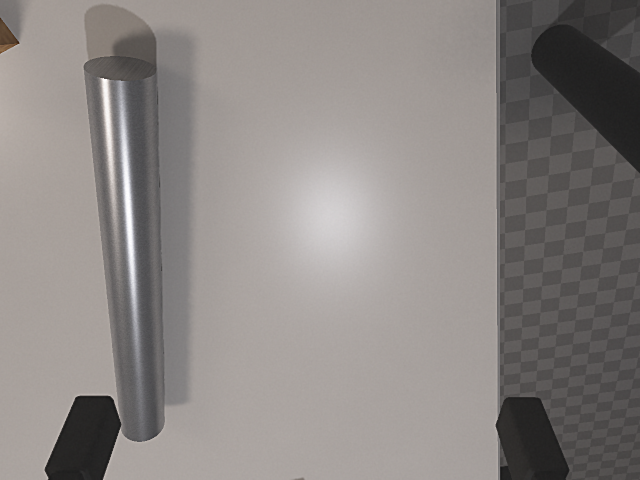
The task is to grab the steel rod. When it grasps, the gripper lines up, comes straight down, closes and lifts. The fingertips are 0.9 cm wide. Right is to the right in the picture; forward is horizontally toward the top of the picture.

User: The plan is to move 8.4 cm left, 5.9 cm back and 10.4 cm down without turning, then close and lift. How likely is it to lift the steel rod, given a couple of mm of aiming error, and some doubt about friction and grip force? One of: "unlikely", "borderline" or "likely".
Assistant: unlikely

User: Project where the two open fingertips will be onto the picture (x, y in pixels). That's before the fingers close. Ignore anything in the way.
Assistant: (29, 302) and (231, 303)
